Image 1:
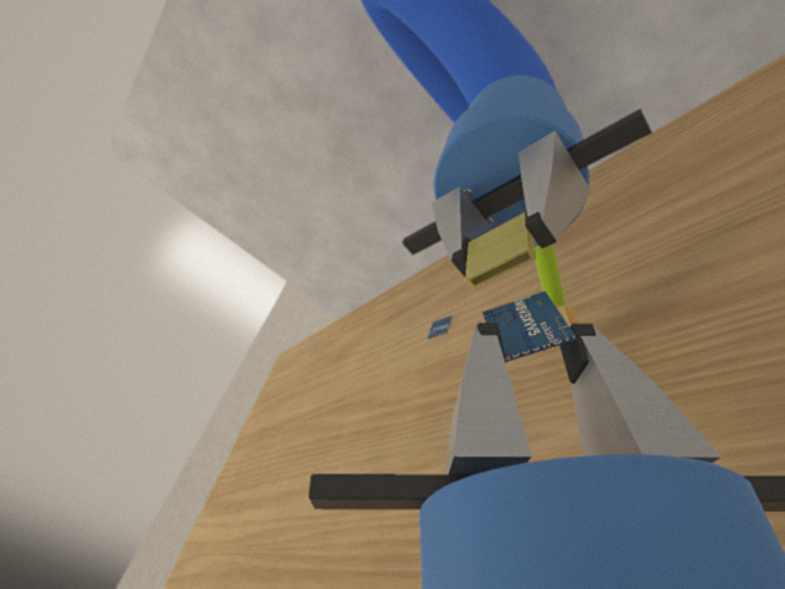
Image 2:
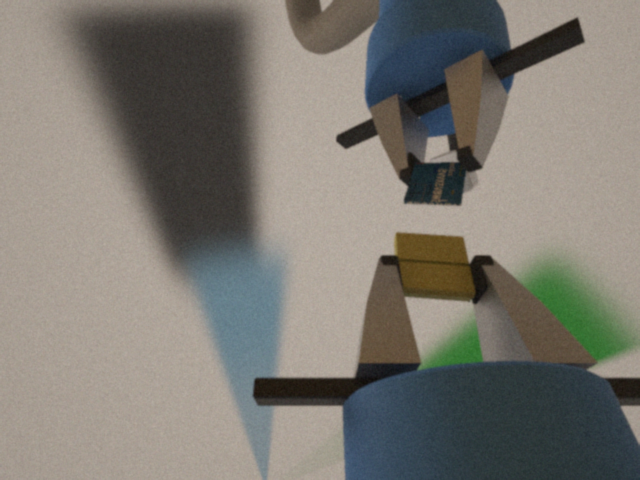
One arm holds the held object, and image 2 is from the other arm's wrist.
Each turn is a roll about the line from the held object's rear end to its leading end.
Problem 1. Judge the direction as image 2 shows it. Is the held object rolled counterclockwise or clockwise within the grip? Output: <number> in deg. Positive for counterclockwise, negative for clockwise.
-22.8
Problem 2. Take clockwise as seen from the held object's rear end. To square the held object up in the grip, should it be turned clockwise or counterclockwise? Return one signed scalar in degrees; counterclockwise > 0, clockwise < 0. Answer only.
-22.8
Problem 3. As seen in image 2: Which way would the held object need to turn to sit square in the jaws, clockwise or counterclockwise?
counterclockwise
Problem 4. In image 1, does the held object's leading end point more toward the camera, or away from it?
away
